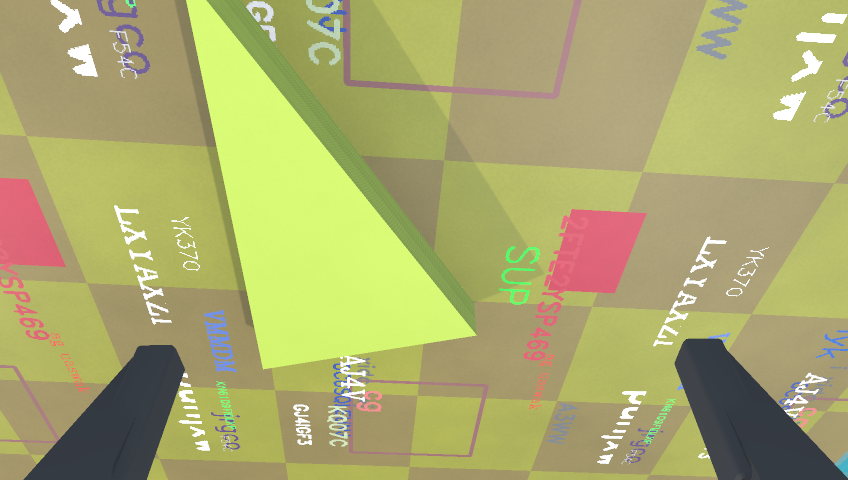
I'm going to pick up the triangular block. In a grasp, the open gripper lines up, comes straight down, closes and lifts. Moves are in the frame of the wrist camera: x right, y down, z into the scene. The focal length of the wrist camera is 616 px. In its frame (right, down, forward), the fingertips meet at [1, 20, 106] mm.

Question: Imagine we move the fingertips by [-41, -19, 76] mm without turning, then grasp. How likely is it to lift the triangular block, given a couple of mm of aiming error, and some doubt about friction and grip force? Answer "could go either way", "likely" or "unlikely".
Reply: likely

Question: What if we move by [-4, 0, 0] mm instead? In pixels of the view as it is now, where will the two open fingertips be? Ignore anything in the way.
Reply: [157, 356] and [653, 350]

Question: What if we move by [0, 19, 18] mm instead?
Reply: [216, 434] and [641, 429]

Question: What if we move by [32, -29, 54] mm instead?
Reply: [387, 204] and [716, 200]
